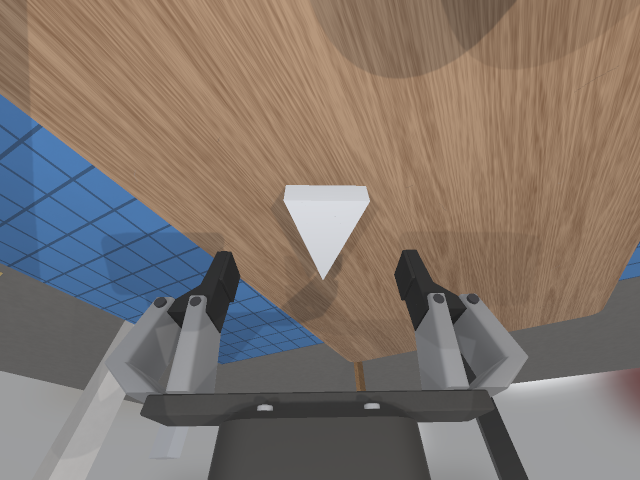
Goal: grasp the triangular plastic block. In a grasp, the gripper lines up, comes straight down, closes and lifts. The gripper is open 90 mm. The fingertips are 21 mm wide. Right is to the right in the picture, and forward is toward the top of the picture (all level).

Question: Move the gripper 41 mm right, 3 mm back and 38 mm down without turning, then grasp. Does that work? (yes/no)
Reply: no

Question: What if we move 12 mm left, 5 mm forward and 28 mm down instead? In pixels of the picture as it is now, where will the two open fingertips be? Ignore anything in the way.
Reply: (225, 224) and (369, 223)

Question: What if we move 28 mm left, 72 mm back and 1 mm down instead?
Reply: (222, 324) and (340, 323)

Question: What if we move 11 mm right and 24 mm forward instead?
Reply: (247, 232) and (431, 230)

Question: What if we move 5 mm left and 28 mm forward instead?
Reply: (212, 227) and (400, 225)

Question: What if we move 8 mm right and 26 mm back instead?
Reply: (258, 290) and (401, 288)

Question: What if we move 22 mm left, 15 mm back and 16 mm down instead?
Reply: (213, 260) and (353, 258)
